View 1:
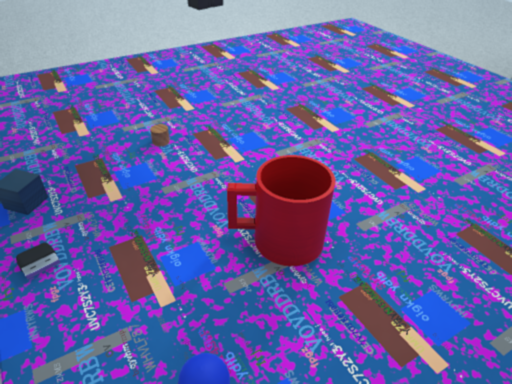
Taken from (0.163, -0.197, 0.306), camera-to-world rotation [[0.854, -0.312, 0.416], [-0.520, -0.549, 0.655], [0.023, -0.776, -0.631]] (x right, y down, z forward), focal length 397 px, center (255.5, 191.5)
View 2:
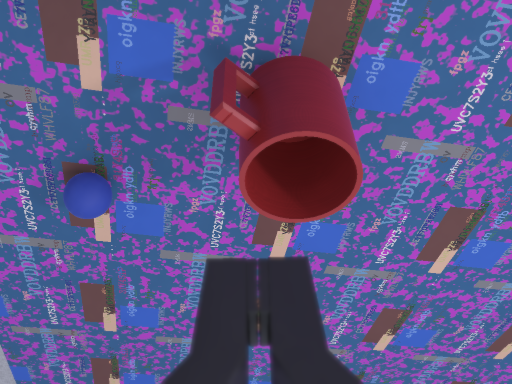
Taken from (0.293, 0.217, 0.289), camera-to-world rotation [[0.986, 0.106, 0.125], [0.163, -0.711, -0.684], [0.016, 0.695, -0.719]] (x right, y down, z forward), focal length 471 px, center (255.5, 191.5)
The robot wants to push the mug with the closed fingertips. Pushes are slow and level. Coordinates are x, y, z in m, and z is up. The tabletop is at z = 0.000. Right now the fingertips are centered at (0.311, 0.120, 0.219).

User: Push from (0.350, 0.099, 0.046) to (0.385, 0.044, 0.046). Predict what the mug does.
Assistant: It slides, and turns clockwise by about 35° (seen from above).
